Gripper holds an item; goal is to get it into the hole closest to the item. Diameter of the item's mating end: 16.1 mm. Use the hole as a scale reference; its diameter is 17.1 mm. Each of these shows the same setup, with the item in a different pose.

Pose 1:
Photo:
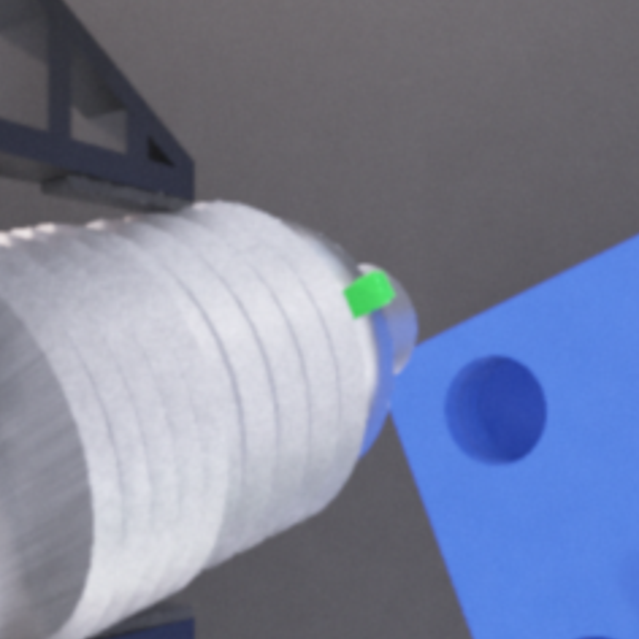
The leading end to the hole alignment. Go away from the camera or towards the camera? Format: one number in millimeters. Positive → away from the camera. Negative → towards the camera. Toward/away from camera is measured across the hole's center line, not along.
-4
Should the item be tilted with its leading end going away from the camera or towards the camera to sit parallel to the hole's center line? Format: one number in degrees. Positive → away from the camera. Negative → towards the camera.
2.7
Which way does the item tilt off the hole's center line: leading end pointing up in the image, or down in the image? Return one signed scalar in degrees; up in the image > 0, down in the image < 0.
11.4
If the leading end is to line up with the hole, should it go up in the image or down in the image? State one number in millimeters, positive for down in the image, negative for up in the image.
14

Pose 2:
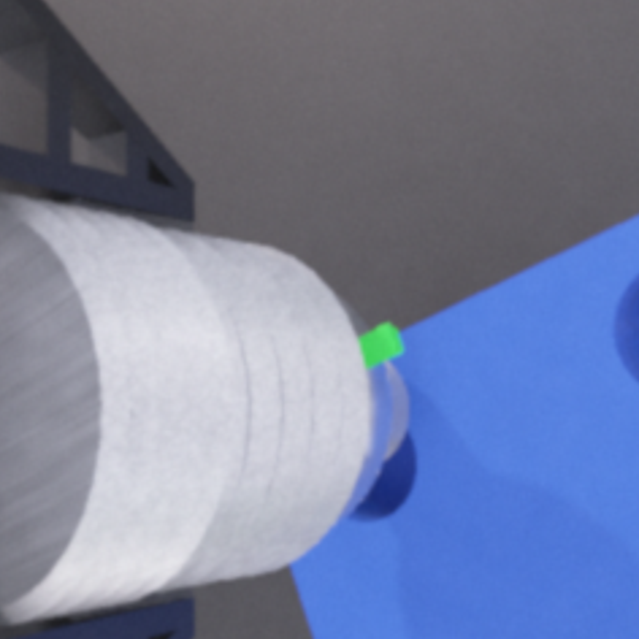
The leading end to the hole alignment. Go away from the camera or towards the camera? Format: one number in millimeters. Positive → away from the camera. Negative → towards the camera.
2
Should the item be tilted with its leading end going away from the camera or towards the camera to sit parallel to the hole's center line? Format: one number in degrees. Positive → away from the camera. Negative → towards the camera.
2.6
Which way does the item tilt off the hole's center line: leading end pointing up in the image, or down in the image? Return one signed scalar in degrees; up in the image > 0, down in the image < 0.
-1.0
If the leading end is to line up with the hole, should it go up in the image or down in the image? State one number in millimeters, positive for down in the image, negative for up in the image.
7

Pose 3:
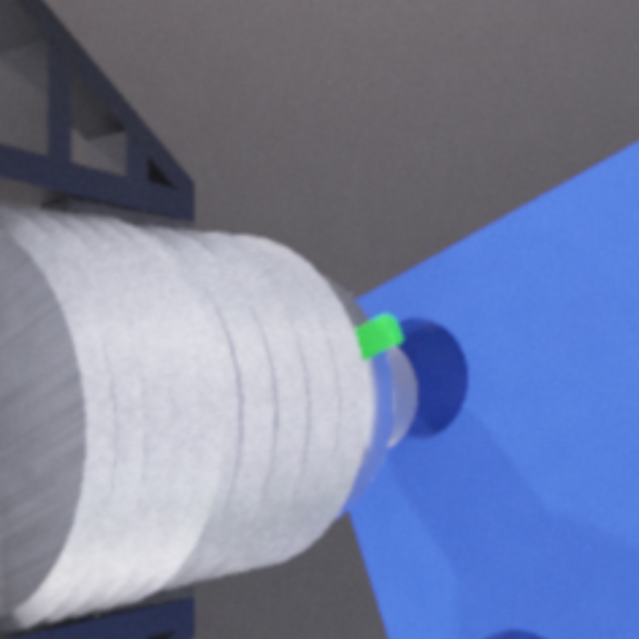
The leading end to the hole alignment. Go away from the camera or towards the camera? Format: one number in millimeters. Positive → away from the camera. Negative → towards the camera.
-3
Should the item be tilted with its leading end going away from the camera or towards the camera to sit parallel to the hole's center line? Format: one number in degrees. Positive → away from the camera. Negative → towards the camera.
0.0
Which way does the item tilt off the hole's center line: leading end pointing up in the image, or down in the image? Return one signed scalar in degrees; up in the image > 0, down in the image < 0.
2.8
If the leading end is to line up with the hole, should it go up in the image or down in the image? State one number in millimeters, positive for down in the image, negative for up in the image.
-2

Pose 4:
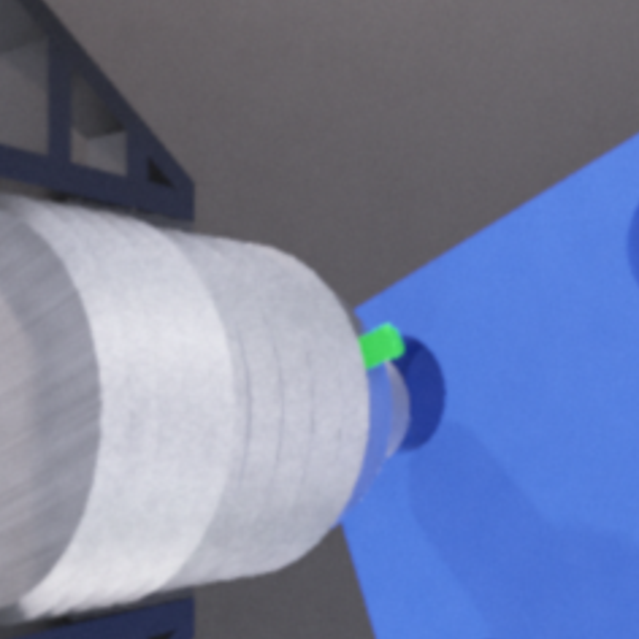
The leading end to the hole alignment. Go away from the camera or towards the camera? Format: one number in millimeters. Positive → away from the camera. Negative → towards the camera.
0
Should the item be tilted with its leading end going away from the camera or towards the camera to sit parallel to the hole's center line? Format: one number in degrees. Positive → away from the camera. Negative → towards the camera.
-8.4
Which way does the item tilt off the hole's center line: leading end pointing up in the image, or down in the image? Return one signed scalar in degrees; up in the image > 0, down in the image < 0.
-1.3
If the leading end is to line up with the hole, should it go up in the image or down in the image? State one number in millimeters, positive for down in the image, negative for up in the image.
-2
